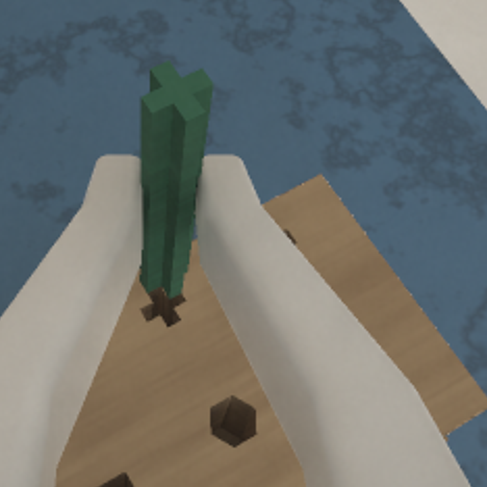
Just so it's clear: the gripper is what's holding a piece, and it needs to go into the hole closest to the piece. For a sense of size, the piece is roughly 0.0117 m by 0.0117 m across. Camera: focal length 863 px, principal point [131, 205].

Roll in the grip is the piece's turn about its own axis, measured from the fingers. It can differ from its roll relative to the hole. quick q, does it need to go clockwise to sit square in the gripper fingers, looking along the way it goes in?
yes
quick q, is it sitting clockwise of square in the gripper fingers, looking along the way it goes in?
no
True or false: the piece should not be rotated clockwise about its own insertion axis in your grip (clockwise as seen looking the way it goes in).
False
